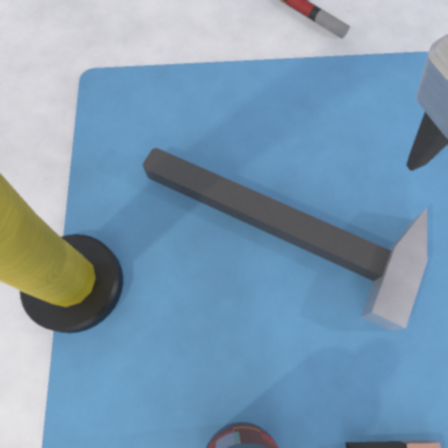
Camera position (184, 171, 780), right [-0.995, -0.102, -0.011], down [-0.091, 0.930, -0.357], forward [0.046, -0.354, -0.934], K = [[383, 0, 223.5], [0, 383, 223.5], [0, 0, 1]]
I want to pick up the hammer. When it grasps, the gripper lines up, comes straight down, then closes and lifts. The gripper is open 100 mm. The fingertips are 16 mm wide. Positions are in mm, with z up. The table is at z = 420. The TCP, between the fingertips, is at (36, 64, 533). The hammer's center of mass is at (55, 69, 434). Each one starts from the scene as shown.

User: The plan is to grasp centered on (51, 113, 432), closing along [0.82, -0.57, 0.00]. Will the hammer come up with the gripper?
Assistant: No.

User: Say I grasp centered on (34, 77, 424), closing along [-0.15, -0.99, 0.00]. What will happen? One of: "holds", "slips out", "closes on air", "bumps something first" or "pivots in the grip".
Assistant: bumps something first
